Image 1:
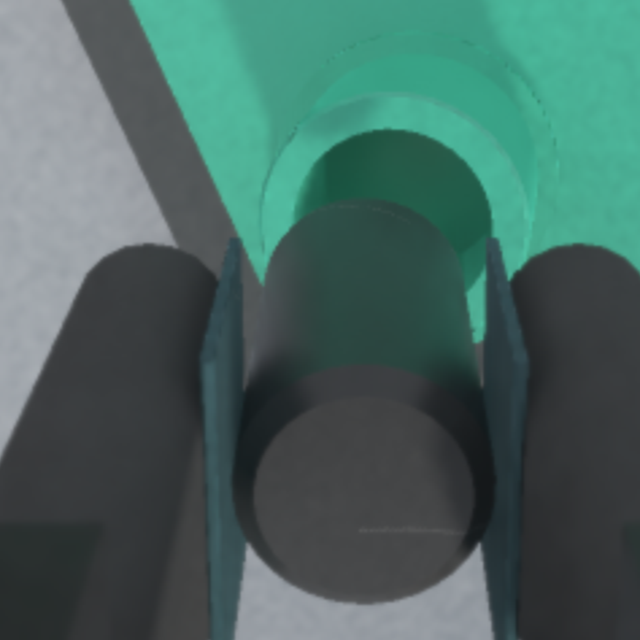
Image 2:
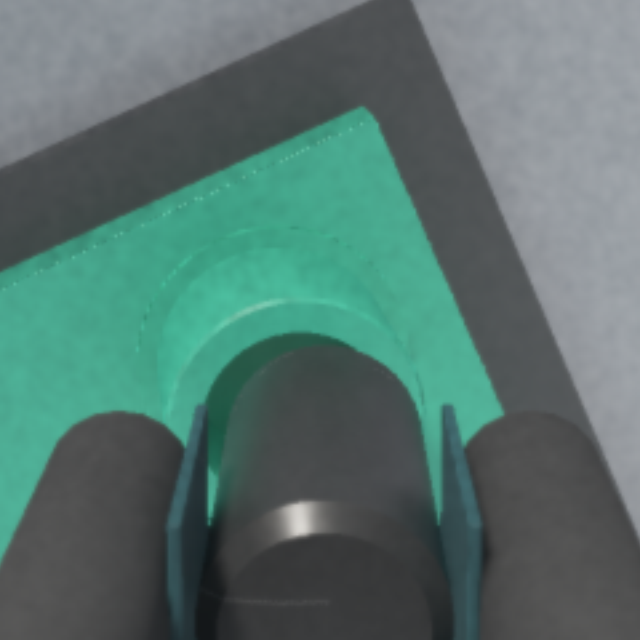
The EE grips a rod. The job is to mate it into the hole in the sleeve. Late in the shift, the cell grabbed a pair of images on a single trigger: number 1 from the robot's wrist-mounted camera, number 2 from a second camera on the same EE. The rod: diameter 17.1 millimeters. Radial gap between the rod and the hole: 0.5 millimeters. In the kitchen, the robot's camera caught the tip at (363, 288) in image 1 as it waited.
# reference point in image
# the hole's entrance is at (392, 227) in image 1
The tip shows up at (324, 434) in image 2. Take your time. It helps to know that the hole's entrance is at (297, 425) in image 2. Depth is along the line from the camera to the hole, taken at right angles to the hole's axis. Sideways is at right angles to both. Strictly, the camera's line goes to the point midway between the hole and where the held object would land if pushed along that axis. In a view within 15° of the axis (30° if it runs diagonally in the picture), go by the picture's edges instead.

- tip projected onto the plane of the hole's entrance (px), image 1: (378, 255)
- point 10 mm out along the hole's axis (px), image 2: (311, 464)
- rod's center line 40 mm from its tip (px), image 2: (324, 634)

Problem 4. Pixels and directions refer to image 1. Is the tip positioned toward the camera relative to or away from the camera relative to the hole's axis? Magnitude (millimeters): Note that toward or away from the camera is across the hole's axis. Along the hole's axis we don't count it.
away, 3.0 mm

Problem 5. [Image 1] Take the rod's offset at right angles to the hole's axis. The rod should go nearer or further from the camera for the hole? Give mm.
Nearer, 3.0 mm.

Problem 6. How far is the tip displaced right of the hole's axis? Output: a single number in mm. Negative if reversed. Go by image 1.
-0.1

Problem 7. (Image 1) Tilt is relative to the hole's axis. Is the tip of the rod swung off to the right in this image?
No.

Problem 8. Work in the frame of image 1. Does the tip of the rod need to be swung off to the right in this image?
Yes.
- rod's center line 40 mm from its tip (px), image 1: (363, 497)
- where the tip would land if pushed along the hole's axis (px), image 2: (310, 397)

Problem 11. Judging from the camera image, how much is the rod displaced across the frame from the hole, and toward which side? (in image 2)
2.0 mm toward the right

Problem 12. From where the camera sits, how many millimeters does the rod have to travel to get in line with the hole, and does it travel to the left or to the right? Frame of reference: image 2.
2.0 mm, to the left

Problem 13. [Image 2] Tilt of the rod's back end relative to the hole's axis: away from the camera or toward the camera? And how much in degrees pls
toward, 4.1 deg

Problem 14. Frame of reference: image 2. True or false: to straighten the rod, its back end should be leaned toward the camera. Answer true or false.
false
